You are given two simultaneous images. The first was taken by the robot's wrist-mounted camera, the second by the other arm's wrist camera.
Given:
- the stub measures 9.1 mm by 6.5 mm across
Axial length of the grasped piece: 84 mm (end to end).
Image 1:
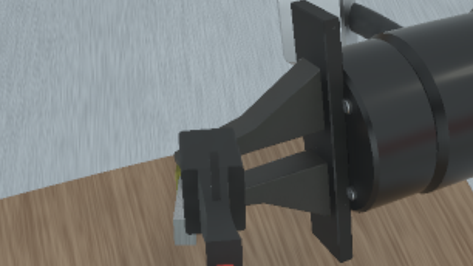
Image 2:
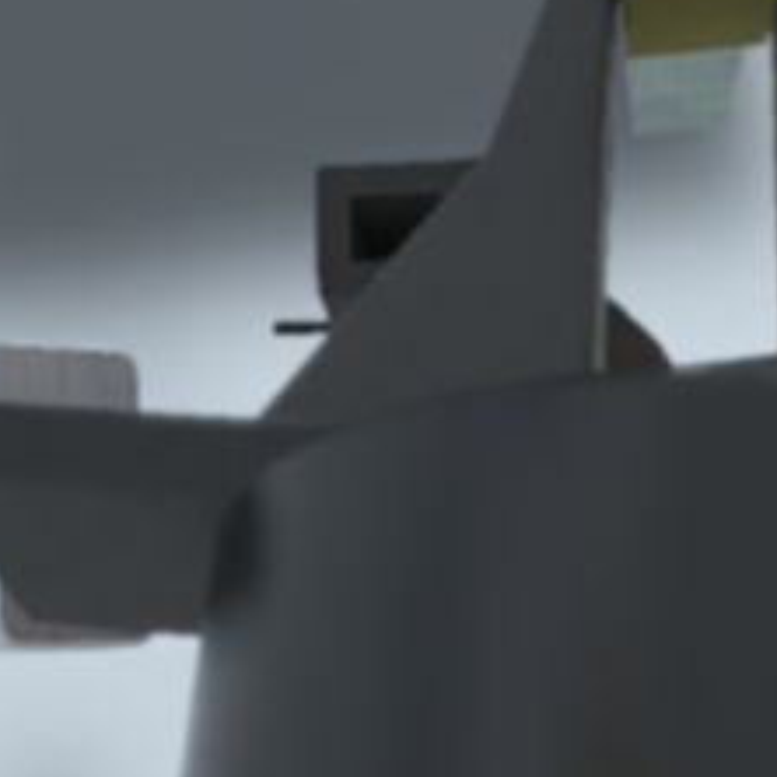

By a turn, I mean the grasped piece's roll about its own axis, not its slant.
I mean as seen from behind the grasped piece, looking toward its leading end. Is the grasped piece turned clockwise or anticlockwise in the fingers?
anticlockwise
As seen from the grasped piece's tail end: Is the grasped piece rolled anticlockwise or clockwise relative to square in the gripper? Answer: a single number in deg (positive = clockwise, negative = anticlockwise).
-2
